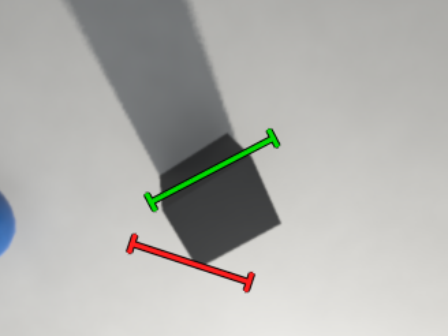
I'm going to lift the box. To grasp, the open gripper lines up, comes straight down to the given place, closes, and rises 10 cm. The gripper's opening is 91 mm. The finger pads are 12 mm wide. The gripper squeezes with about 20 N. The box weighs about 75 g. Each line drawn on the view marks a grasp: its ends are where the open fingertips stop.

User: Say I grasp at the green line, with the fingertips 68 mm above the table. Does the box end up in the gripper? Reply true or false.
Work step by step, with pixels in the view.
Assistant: Open fingertips: (150, 202) and (273, 138)
Way in: clear.
The fingers overlap it by 26 mm from their tips.
Width at the pads: 63 mm
Once gripped, the pads press on it head-on.
Weight: about 75 g
Center of mass: (213, 196), 24 mm horizontally from the middle of where it's gripped
The pads can hold that.
Answer: true
